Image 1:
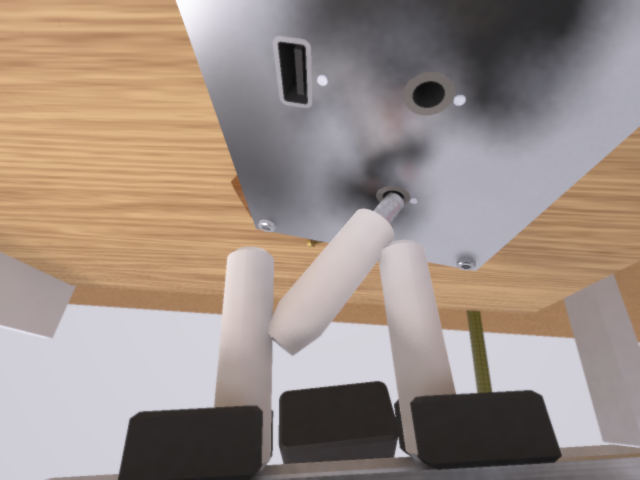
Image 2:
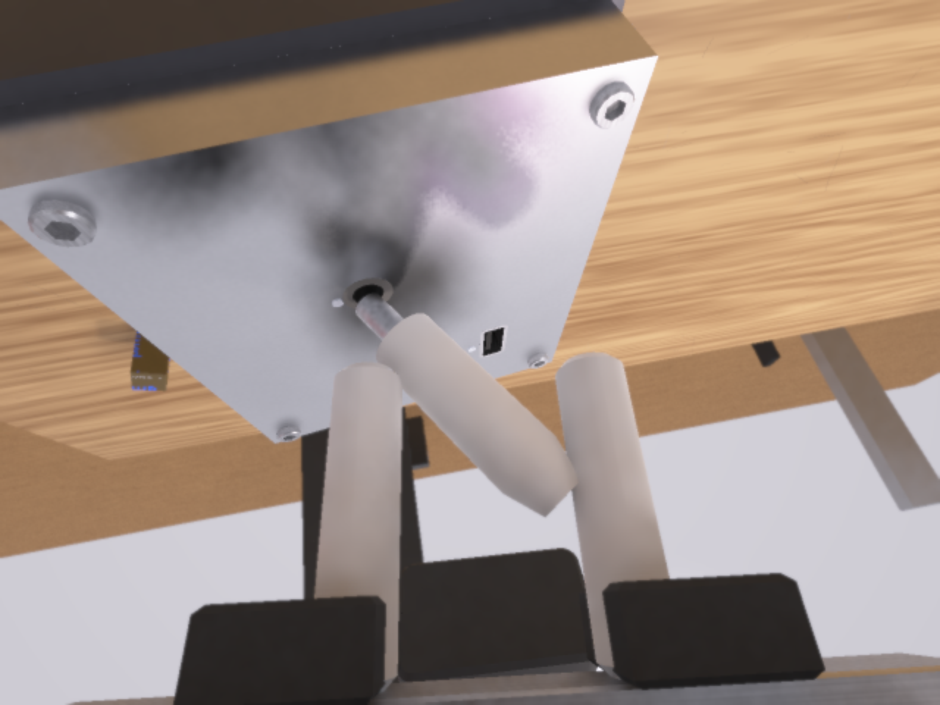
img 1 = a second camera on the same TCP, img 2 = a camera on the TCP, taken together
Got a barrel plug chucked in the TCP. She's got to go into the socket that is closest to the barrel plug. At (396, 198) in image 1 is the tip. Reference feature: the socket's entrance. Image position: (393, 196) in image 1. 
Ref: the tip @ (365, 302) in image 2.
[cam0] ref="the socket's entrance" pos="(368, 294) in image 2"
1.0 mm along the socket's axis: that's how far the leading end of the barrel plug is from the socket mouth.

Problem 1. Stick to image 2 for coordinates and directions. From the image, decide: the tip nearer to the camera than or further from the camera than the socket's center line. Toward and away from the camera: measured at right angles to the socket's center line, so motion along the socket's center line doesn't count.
Further
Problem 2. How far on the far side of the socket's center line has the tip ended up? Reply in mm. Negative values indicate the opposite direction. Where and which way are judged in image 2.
0.9
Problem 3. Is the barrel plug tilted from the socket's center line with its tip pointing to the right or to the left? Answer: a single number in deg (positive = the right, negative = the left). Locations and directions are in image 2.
-26
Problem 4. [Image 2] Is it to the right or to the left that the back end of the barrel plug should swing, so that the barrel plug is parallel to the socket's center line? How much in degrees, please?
26° left
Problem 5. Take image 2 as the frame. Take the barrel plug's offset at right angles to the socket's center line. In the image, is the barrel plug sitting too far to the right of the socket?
No
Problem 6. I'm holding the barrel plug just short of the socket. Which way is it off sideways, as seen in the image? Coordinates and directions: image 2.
Left.
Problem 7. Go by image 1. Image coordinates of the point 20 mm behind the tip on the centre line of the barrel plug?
(354, 250)
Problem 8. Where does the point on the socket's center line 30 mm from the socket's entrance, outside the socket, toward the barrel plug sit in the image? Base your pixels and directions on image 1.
(379, 300)
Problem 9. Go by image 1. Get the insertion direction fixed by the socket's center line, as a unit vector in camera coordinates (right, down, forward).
[0.21, -0.87, 0.45]
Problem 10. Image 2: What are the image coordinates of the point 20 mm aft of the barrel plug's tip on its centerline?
(437, 373)
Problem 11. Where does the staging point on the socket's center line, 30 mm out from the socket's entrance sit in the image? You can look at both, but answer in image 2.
(409, 445)
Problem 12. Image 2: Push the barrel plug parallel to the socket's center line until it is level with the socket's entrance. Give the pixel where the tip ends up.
(364, 298)
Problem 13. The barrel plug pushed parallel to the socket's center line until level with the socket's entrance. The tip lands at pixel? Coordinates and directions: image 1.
(397, 195)
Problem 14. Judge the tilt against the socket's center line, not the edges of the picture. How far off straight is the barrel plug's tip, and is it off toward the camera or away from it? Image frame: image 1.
3°, away from the camera
